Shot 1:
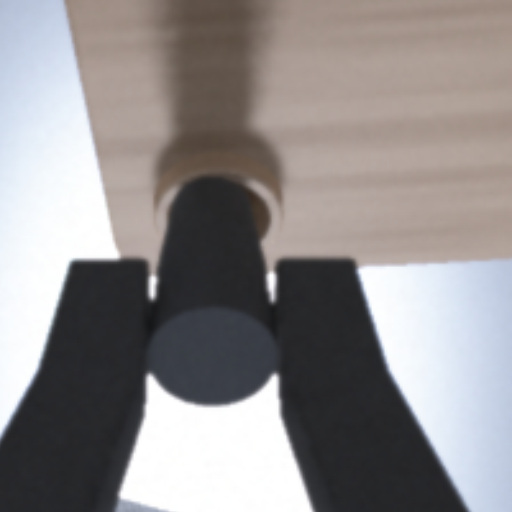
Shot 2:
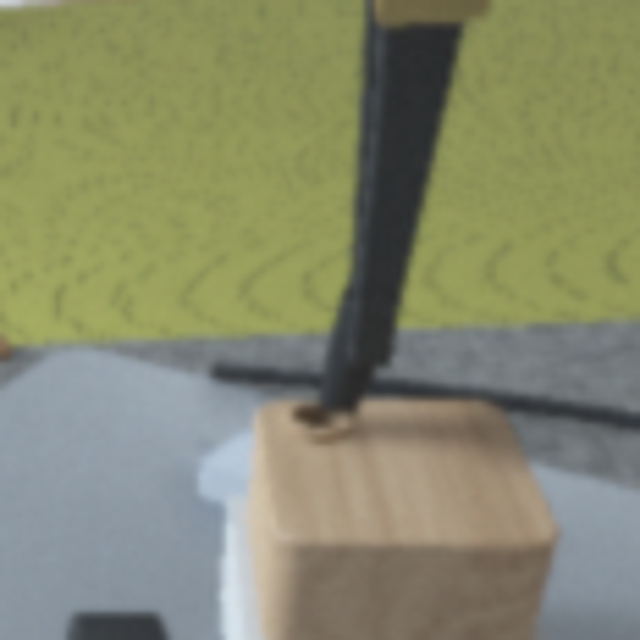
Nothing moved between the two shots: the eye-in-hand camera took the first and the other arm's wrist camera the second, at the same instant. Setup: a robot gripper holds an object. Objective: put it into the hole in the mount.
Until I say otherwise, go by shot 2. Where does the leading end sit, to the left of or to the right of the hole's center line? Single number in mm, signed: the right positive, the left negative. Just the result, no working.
4.0

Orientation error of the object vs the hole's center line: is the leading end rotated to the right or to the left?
Left

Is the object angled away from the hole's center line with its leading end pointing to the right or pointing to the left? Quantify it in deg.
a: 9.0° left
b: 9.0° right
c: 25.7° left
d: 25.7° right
a
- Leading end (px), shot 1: (211, 210)
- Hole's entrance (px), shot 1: (218, 220)
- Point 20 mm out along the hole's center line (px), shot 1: (219, 332)
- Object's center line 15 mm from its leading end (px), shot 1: (211, 279)
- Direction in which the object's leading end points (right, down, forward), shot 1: [0.00, -0.58, 0.81]
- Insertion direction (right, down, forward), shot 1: [0.00, -0.70, 0.71]
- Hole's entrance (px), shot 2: (319, 415)
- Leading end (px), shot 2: (337, 404)
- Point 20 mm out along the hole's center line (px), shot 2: (328, 342)
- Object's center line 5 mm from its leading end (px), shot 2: (343, 387)
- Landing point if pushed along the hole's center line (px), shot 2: (336, 413)
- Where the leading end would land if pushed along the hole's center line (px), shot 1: (211, 197)

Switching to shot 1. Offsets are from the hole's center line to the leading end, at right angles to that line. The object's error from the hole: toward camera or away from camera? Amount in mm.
Toward camera, 4.2 mm.
